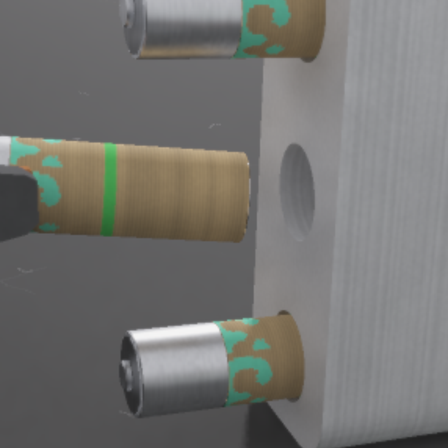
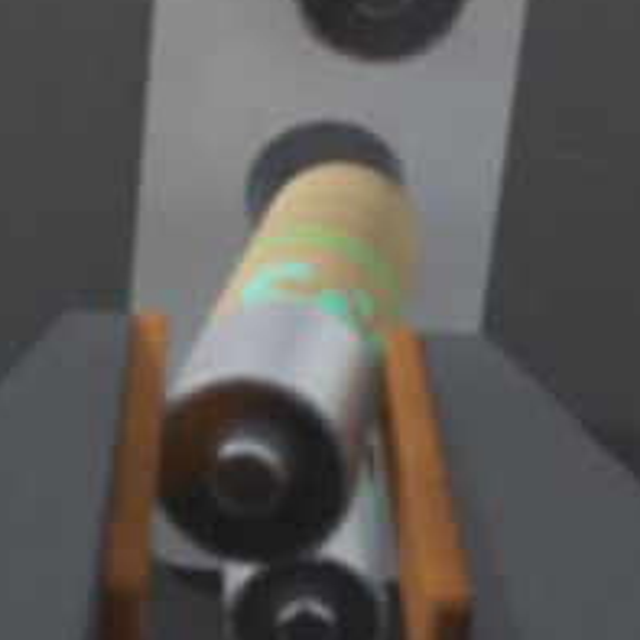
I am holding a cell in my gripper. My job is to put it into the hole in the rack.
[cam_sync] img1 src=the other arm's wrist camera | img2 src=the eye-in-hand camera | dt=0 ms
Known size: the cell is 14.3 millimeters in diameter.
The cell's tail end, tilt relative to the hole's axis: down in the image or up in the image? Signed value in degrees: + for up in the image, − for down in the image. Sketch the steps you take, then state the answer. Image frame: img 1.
Tip at [243, 197]
20 mm back along its center line: [114, 190]
If it were straight, that would be at [118, 205]
The difference has a component of 15.5 px up in the image
At about 6.54 px/mm, that's 15.5 / 6.54 = 2.4 mm
Its tail end leans asin(2.4 / 20) = 7° that way, so its tip points down in the image
Answer: 7

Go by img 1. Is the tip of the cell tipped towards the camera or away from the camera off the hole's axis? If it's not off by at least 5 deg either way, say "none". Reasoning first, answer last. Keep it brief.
If it were straight, the cell would be seen about 72° from end-on
It's seen about 81° from end-on
Its tail end leans 81 - 72 = 9° away from the camera, so its tip points towards the camera
Answer: towards

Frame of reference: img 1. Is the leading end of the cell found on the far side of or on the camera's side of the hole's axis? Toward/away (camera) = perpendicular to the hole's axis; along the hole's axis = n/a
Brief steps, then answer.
Img 1: tip at [243, 197], hole at [296, 192]
Img 2: tip at [343, 236], hole at [326, 197]
Let g be the gap along the axis, d the offset away from img 1's camera, and s the offset downward in img 1
s ≈ 0.4 mm
In img 1 it looks 8.5 mm out along the axis: 0.94 g + 0.35 d = 8.5
In img 2 it looks 1.2 mm across the axis (right is positive): -0.99 d + 0.11 s = 1.2
Solving: g = 9.5 mm, d = -1.2 mm
Answer: camera's side
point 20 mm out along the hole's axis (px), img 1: [176, 199]
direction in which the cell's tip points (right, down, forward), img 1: [0.96, 0.04, 0.28]
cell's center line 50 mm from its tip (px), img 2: [249, 472]
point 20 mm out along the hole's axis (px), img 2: [336, 283]
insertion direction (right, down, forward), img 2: [0.05, -0.29, 0.96]
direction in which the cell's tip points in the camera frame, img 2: [0.23, -0.21, 0.95]
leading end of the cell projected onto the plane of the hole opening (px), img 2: [338, 198]
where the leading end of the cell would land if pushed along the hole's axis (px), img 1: [299, 194]

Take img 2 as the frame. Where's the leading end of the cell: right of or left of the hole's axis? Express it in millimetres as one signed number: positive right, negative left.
1.2

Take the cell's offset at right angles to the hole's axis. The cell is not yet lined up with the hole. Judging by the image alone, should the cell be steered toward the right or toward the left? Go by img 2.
Toward the left
